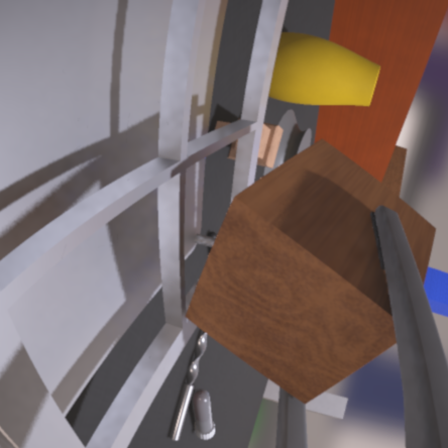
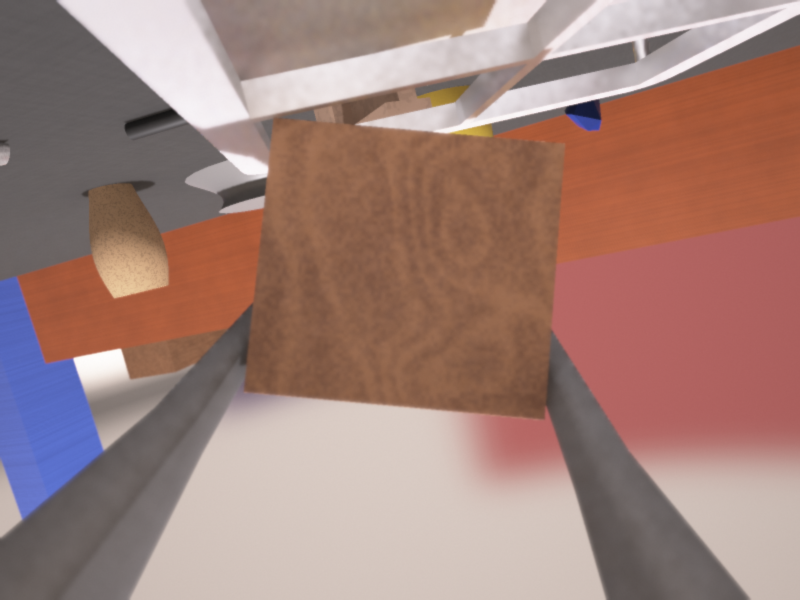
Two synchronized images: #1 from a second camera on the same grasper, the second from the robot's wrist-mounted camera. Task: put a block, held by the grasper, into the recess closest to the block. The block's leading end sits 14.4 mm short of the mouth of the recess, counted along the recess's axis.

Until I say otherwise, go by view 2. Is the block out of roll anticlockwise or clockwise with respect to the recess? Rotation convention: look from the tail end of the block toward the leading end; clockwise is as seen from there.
anticlockwise

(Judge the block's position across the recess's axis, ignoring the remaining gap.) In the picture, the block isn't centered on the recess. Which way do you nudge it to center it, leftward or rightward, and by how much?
Leftward, 5.7 mm

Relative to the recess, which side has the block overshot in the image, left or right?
Right

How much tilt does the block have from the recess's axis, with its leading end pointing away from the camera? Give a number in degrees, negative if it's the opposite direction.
12.1

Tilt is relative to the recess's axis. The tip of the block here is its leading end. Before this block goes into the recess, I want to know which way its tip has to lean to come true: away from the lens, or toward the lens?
Toward the lens

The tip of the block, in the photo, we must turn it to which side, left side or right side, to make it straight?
left

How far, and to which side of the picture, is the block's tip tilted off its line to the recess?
18.3° to the right

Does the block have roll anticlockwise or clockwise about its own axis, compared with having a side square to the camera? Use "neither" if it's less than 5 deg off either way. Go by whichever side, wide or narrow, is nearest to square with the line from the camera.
neither

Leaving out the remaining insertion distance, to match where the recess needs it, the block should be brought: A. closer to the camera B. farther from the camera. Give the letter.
B

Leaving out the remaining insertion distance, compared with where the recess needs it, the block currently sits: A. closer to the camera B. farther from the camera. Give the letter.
A
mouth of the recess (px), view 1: (220, 218)
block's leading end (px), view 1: (252, 223)
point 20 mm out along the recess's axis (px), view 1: (270, 230)
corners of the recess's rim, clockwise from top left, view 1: (186, 169), (255, 129), (240, 245), (186, 322)
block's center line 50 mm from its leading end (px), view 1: (366, 310)
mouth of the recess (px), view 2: (380, 124)
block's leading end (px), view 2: (415, 173)
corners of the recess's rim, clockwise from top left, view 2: (252, 122), (528, 63), (460, 125), (277, 166)
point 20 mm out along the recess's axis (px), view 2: (398, 202)
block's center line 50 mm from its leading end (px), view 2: (396, 378)
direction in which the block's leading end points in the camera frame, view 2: [0.09, -0.99, 0.06]
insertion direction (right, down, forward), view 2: [-0.24, -0.96, -0.12]
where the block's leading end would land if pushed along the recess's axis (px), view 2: (401, 114)
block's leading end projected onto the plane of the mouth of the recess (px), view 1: (213, 214)
